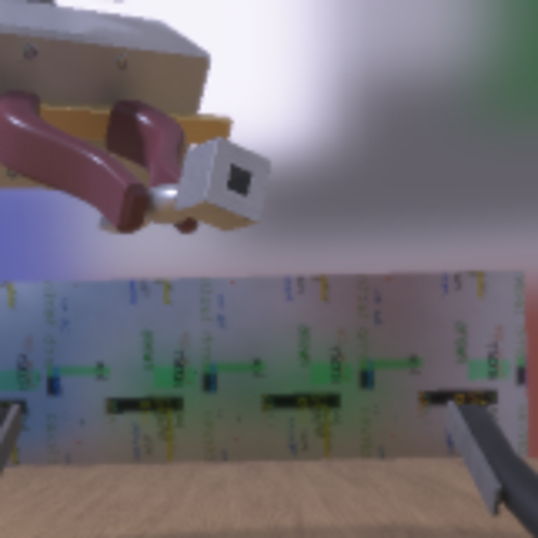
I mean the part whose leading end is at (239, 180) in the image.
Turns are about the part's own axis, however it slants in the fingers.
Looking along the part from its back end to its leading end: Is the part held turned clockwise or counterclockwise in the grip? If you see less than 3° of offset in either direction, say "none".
counterclockwise
